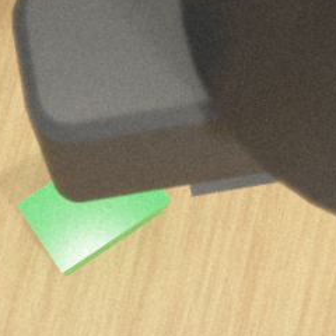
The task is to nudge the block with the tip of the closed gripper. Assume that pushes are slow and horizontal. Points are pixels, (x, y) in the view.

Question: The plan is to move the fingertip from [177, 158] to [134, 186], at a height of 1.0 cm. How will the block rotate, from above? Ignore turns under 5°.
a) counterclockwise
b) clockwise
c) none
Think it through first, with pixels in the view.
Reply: In the view, it goes mostly left.
The center of mass is at [94, 208].
The push's line passes through the center of mass.
Pushing left, through the center of mass, slides it with almost no turn.
Answer: c
